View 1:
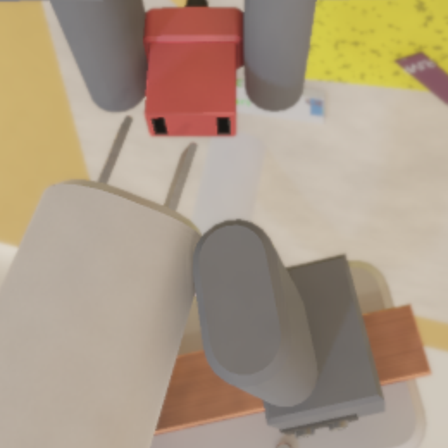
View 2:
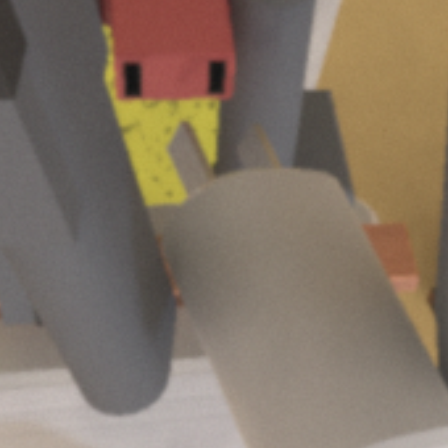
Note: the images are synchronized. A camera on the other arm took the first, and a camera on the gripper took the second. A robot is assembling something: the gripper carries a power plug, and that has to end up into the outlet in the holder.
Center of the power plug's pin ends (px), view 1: (158, 134)
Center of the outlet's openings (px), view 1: (191, 126)
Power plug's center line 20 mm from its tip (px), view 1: (120, 236)
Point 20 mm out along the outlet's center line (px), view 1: (187, 224)
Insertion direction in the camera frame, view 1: [0.00, -0.83, 0.56]
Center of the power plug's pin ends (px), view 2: (212, 134)
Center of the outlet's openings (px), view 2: (175, 78)
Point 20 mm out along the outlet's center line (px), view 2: (187, 182)
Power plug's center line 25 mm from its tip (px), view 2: (273, 261)
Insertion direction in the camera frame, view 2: [-0.18, -0.86, 0.49]
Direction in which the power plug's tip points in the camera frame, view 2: [-0.42, -0.82, 0.40]
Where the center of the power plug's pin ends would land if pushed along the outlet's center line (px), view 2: (209, 108)
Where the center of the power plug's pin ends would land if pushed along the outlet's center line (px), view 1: (160, 109)

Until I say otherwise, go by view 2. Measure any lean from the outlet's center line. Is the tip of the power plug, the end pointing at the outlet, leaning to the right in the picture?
No

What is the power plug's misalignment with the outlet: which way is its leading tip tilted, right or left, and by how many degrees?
Left, 15 degrees

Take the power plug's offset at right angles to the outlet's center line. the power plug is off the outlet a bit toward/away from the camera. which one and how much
away, 7 mm

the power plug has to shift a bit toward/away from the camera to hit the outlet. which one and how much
toward, 7 mm

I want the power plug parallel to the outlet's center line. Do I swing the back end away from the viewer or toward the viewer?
Toward

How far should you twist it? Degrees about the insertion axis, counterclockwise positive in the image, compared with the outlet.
+22

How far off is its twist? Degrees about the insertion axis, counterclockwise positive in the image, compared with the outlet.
-22

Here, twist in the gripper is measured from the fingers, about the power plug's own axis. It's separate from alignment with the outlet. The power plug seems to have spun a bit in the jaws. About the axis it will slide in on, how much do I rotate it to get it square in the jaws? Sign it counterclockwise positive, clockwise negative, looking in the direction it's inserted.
33°

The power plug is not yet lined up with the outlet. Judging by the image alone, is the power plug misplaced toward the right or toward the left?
Toward the right

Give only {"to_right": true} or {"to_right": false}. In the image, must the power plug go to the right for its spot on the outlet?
{"to_right": false}

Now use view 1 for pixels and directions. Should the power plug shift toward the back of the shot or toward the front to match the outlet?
Toward the back

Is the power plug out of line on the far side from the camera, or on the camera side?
On the camera side, 6 mm.

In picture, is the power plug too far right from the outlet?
No
